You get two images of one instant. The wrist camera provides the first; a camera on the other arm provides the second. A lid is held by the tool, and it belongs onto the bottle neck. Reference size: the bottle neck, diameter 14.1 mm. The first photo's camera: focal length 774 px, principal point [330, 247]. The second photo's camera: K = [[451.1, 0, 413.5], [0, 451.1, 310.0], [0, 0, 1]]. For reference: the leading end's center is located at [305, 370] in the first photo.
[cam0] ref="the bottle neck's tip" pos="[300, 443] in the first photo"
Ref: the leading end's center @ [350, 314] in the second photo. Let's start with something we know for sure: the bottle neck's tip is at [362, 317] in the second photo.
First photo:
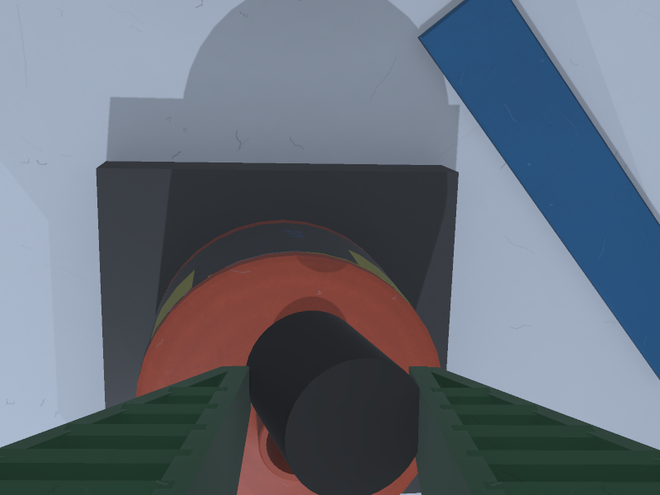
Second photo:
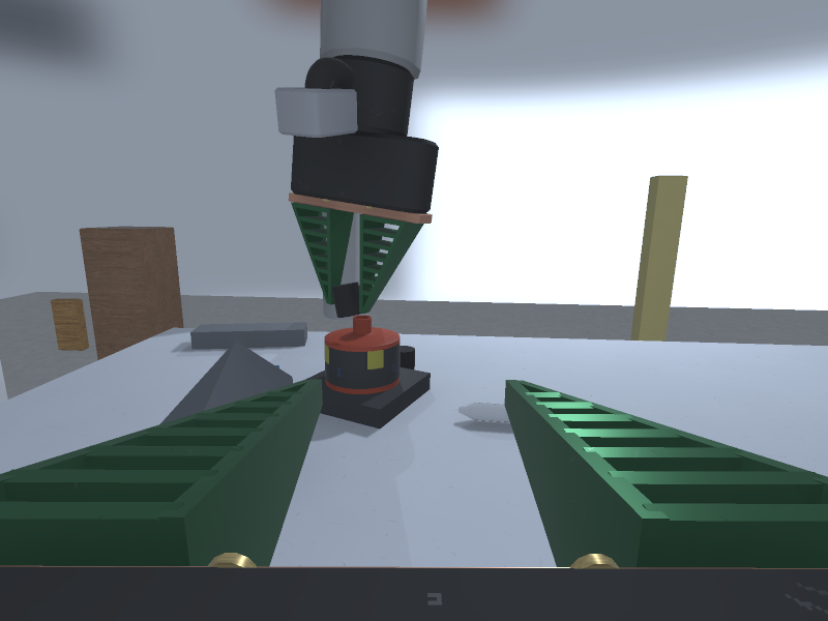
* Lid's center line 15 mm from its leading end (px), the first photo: [338, 408]
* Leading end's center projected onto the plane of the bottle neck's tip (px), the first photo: [303, 359]

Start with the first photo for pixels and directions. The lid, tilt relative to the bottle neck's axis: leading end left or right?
Left

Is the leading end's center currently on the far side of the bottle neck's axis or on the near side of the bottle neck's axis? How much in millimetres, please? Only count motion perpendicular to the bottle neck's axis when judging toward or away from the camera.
14.3 mm to the near side

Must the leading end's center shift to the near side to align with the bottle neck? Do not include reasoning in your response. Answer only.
No
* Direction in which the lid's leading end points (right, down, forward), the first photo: [-0.33, -0.20, 0.92]
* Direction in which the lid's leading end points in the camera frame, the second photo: [0.17, 0.98, 0.13]
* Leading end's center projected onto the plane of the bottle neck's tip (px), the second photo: [350, 321]
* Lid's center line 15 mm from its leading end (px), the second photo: [346, 294]
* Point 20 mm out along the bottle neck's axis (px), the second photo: [361, 291]
